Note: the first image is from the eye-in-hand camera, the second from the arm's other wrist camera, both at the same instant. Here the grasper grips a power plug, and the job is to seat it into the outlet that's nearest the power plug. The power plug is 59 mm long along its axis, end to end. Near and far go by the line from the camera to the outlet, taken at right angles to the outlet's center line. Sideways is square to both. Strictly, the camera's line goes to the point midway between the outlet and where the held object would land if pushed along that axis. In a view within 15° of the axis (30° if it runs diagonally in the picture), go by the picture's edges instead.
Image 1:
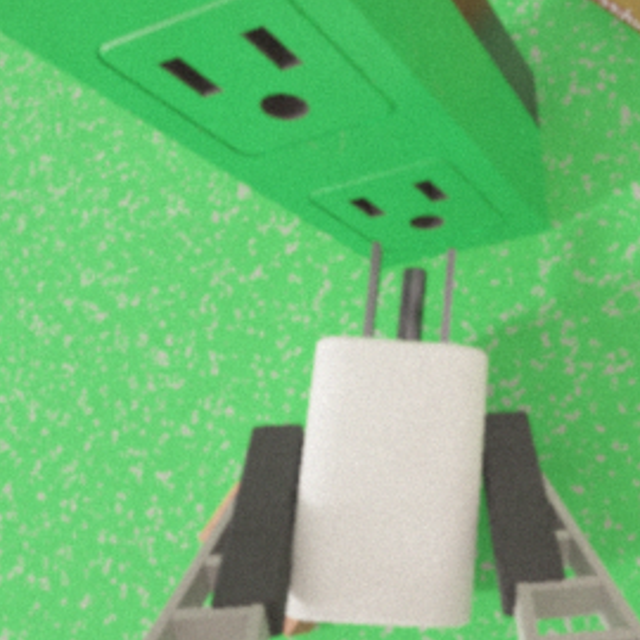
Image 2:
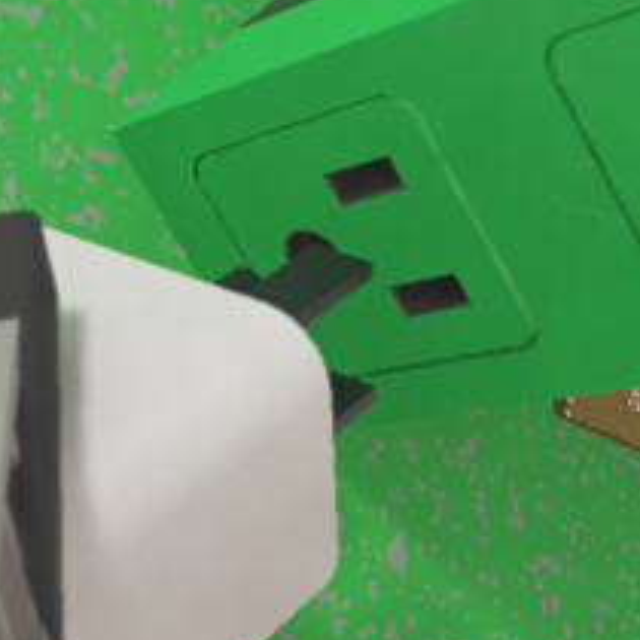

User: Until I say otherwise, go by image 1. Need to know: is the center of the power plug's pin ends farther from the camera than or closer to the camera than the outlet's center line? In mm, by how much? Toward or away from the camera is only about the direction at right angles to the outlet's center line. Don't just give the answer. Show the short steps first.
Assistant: Image 1: leading end at [415, 259], outlet at [412, 210]
Image 2: leading end at [302, 305], outlet at [357, 248]
Let g be the gap along the axis, d the offset away from image 1's camera, and s the offset to the right in image 1
s ≈ 0.1 mm
In image 1 it looks 8.6 mm out along the axis: 0.9 g + 0.44 d = 8.6
In image 2 it looks 0.0 mm across the axis (right is positive): -0.76 d + 0.65 s = 0.0
Solving: g = 9.5 mm, d = 0.1 mm
So: Farther, 0.1 mm

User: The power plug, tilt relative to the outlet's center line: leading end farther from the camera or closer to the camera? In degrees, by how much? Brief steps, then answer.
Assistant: If it were straight, the power plug would be seen about 68° from end-on
It's seen about 72° from end-on
Its rear end leans 72 - 68 = 4° farther from the camera, so its leading end points closer to the camera
So: Closer, 4°

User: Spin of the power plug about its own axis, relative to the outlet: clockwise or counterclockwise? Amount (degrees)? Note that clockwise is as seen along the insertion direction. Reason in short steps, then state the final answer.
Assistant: Across its leading end, its midline runs from [375, 255] to [454, 262]
Matched to the outlet, that would run from [380, 261] to [451, 256]
So it's rolled about 27° clockwise
So: Clockwise, 27°

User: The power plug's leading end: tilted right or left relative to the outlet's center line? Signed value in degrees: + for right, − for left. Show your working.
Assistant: Leading end at [415, 259]
50 mm back along its center line: [387, 551]
If it were straight, that would be at [427, 551]
The difference has a component of 40.8 px left
At about 6.29 px/mm, that's 40.8 / 6.29 = 6.5 mm
Its rear end leans asin(6.5 / 50) = 7° that way, so its leading end points right
So: 7
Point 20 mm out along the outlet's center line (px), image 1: [416, 314]
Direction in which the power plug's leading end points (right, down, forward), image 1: [0.06, -0.96, 0.26]
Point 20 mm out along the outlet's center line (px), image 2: [239, 371]
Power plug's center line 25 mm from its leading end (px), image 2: [116, 437]
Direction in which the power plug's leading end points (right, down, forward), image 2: [0.61, -0.38, 0.69]
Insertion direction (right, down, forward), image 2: [0.55, -0.50, 0.67]
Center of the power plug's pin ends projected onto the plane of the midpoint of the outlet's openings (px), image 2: [356, 249]
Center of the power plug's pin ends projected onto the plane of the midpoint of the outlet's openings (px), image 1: [413, 210]
